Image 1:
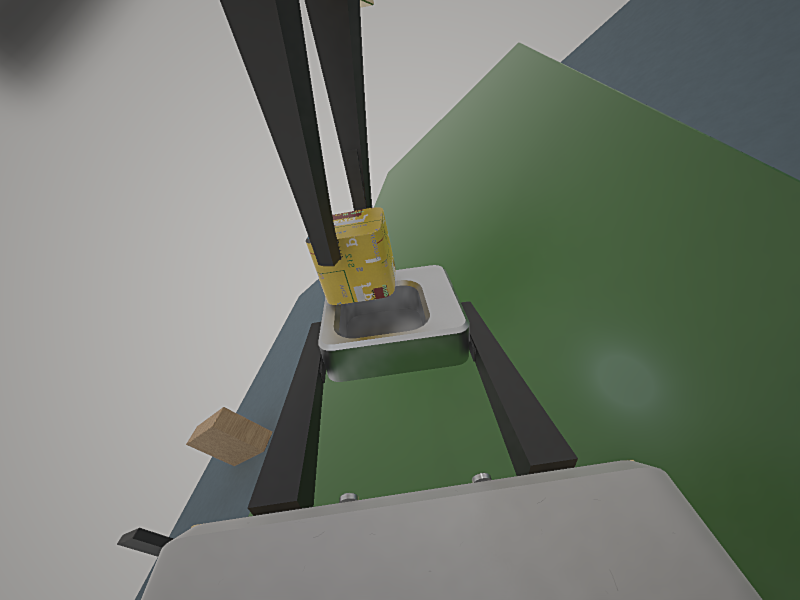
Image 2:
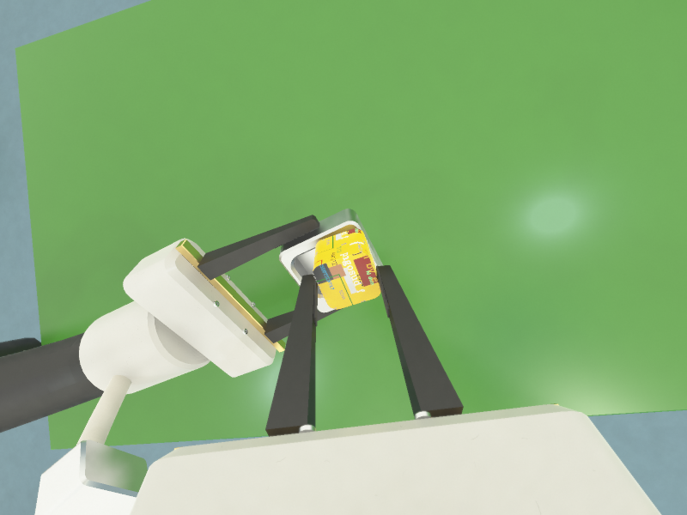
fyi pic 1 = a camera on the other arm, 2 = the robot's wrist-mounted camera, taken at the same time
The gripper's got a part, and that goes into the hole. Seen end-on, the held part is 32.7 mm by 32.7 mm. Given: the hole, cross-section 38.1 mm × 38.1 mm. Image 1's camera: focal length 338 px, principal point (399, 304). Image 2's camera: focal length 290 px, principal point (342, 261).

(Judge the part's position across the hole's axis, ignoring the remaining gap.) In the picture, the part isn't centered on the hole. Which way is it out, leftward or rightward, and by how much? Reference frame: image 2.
Rightward, 13 mm
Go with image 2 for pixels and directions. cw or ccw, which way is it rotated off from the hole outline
cw
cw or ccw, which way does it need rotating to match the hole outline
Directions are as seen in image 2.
ccw
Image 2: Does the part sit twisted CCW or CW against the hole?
It sits twisted 6° CW.
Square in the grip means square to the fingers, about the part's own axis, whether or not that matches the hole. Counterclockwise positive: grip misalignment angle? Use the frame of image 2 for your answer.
+14°
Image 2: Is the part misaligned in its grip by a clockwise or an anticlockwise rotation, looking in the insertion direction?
Anticlockwise
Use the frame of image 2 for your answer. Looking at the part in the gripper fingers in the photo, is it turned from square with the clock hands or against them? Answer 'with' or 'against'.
against
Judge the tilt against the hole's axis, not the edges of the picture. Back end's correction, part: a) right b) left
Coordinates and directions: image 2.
a
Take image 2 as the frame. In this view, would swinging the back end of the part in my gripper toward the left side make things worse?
Yes
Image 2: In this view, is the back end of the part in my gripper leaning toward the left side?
Yes
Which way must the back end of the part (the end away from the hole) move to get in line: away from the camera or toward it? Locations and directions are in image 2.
Away from the camera
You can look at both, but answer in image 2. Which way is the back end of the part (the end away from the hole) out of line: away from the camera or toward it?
Toward it
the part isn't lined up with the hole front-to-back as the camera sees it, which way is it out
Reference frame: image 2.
forward, toward the camera
